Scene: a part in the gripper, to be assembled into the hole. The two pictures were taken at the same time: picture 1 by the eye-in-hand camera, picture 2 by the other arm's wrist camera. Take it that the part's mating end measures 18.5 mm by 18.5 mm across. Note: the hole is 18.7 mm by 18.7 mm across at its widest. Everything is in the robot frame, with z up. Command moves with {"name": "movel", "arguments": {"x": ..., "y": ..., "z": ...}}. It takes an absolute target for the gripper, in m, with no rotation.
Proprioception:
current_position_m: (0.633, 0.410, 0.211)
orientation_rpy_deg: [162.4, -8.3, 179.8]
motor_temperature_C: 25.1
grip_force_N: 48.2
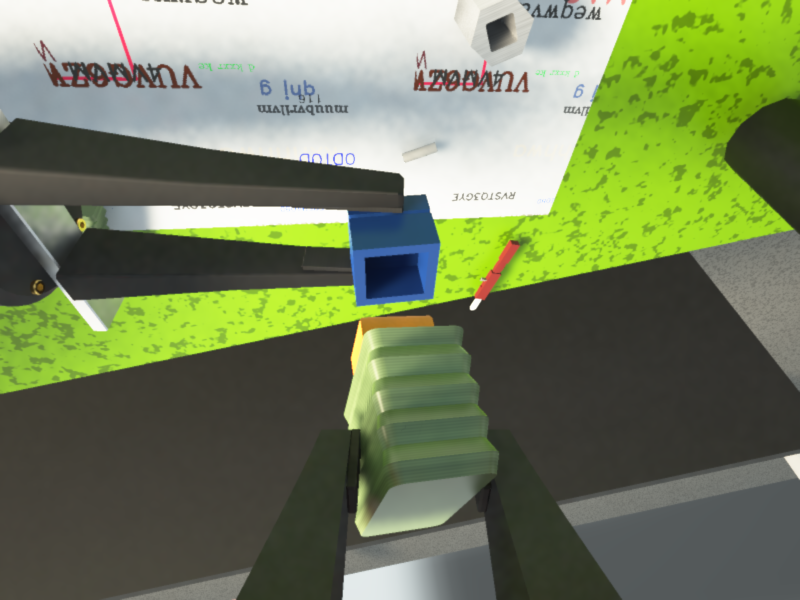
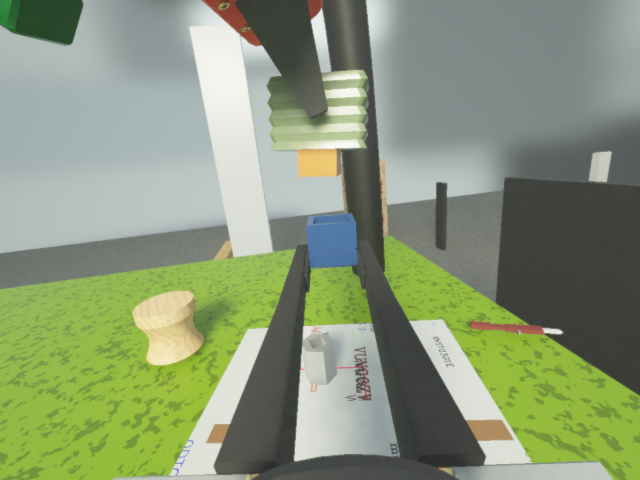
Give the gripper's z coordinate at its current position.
0.211 m
